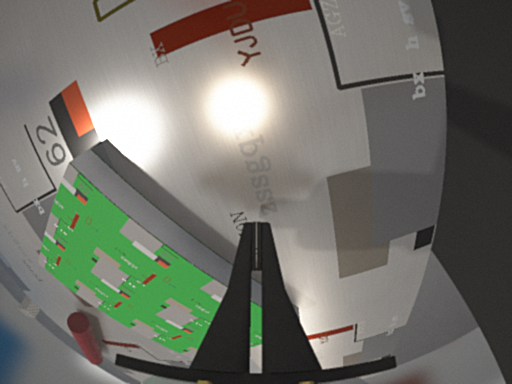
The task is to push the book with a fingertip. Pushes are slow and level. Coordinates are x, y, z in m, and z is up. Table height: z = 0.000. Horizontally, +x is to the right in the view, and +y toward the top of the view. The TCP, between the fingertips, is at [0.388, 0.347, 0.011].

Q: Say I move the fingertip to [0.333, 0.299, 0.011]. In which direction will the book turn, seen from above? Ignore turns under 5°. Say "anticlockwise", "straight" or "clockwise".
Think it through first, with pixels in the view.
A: The push goes from [256, 226] to [180, 276].
In the view, it goes mostly left.
The center of mass is at [155, 294].
The push's line passes through the center of mass.
Pushing left, through the center of mass, slides it with almost no turn.
Answer: straight
